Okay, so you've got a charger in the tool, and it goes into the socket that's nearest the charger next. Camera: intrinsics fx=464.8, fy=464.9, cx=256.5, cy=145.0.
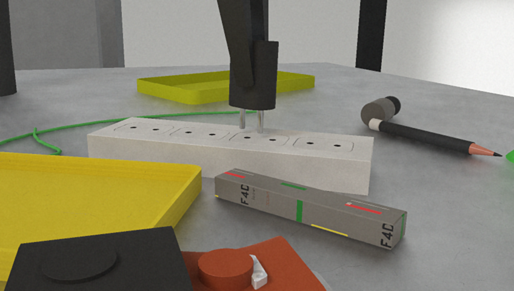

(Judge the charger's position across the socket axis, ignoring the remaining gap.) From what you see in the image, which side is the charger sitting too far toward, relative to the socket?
The left

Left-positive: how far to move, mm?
-6.7 mm

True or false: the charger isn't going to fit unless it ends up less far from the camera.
True

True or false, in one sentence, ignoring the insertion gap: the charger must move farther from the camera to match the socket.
False, it must not move farther from the camera.

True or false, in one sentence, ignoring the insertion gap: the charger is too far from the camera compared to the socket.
True, it is too far from the camera.
